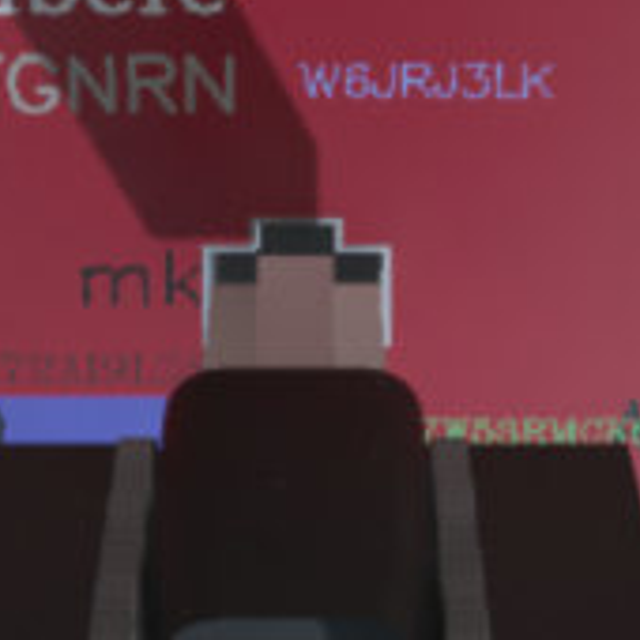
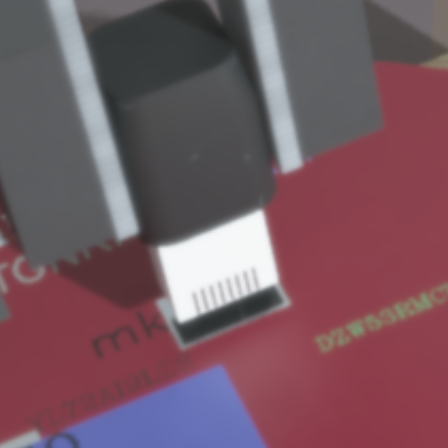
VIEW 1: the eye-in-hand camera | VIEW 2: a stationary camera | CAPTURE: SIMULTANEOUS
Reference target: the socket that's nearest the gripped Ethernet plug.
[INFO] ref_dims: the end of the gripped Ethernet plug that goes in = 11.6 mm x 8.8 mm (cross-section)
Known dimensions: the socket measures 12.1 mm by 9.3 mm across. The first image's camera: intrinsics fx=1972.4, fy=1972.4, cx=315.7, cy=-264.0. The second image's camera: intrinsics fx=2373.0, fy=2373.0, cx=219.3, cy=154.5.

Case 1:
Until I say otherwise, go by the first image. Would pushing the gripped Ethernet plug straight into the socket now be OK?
Yes. It's lined up and straight, so guide it straight in.

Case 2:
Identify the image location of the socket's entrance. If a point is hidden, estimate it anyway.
[296, 296]

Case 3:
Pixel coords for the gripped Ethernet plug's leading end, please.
[295, 324]

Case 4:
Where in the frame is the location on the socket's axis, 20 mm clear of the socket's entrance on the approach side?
[293, 479]

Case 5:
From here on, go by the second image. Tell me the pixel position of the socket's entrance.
[223, 303]

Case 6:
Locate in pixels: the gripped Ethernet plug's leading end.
[218, 283]

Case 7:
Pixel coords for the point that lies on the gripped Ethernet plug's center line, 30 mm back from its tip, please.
[168, 86]

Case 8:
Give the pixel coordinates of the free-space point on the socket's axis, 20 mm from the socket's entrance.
[190, 177]

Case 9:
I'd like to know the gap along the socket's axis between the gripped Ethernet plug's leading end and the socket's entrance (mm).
3 mm

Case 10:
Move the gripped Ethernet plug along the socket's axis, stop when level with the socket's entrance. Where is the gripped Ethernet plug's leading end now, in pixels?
[223, 303]

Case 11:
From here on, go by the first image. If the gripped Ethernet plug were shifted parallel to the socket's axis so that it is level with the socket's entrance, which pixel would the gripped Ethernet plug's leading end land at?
[296, 297]

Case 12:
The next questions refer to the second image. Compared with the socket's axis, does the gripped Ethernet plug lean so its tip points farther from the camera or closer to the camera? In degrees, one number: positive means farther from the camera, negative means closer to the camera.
0
